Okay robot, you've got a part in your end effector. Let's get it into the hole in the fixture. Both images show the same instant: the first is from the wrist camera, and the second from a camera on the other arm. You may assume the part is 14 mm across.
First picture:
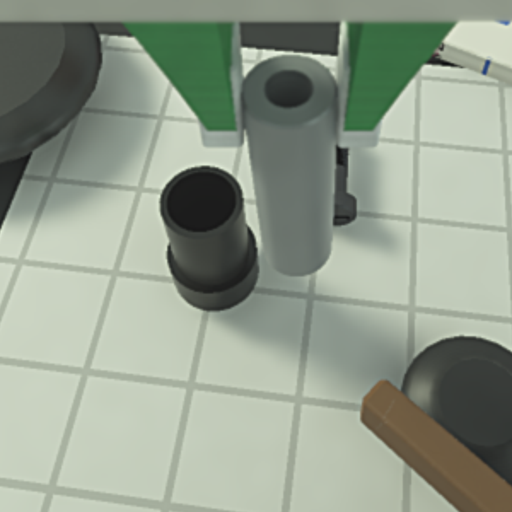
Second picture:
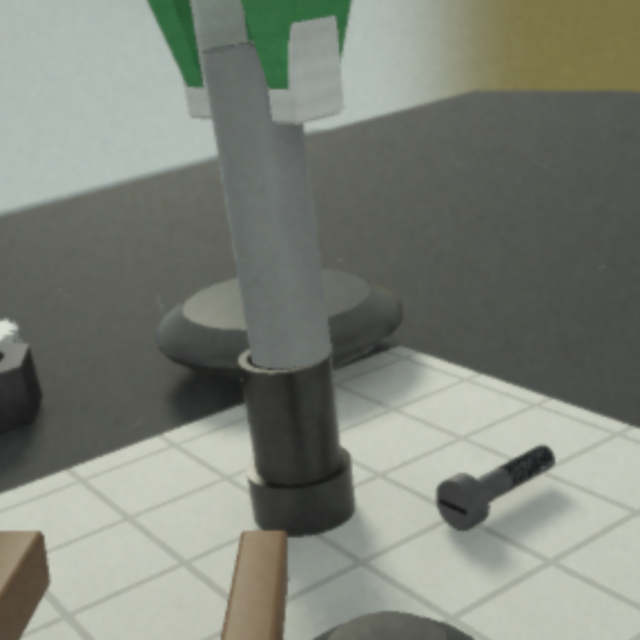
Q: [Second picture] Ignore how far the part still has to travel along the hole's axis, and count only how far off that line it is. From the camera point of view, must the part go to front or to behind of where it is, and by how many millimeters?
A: To behind, 26.5 mm
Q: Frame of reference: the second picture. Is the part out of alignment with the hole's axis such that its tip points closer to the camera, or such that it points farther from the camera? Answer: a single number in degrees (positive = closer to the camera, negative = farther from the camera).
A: 1.2
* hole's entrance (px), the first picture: (201, 201)
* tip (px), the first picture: (297, 244)
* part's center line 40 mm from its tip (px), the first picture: (290, 125)
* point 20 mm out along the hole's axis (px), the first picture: (190, 150)
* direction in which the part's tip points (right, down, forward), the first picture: [0.03, 0.58, 0.81]
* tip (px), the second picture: (291, 353)
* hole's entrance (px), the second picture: (284, 355)
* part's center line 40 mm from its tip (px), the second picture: (255, 106)
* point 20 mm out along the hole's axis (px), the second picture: (272, 257)
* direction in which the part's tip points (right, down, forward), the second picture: [0.12, 0.87, 0.48]
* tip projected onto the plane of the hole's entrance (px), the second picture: (297, 405)
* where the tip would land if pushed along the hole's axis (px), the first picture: (297, 265)
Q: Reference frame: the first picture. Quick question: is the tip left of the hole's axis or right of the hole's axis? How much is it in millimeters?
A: right, 19.0 mm
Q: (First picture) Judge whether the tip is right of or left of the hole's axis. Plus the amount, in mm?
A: right, 19.0 mm
